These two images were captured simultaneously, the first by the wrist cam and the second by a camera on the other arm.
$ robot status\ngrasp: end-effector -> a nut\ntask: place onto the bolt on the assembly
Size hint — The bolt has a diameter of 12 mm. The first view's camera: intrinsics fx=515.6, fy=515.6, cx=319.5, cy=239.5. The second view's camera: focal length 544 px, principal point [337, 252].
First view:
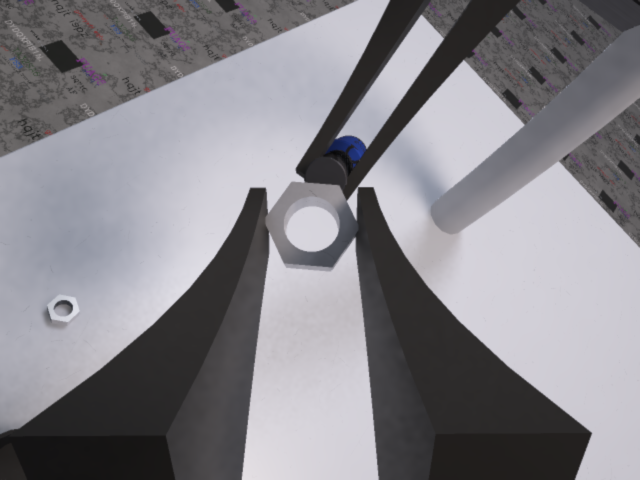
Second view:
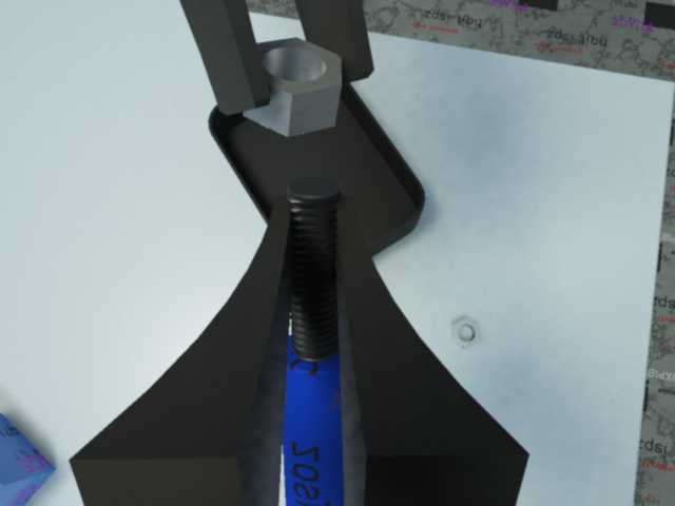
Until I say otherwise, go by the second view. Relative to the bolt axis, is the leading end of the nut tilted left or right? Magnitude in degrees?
left, 6.4°

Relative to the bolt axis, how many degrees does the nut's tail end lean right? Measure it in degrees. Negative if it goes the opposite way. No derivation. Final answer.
6.4

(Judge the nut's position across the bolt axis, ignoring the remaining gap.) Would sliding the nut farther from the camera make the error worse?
Yes

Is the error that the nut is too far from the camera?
Yes

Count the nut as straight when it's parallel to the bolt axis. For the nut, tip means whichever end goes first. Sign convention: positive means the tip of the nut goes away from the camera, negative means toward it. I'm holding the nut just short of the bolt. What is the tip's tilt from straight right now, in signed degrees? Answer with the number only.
21.4
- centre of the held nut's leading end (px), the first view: [312, 231]
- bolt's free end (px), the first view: [325, 178]
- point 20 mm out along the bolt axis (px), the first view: [316, 187]
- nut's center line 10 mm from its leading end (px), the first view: [311, 224]
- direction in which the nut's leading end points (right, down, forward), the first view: [0.00, 0.16, 0.99]
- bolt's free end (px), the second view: [314, 186]
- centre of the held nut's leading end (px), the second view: [290, 106]
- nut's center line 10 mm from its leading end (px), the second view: [294, 64]
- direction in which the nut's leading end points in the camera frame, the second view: [-0.14, 0.65, 0.74]
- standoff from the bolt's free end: 14.2 mm
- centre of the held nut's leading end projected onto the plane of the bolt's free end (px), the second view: [292, 169]
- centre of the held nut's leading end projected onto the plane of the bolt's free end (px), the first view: [318, 221]

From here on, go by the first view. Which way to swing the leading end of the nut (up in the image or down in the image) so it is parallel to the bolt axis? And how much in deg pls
up, 21.4°
